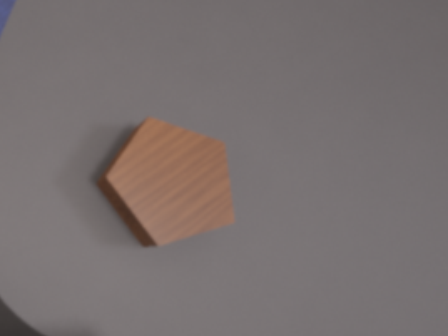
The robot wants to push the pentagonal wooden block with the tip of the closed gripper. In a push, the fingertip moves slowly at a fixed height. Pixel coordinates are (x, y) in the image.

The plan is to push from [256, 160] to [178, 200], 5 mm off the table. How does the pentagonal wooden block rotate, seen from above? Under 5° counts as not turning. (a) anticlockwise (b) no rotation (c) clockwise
c

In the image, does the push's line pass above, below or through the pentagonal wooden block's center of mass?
Below it

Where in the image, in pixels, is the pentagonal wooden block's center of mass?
[165, 182]
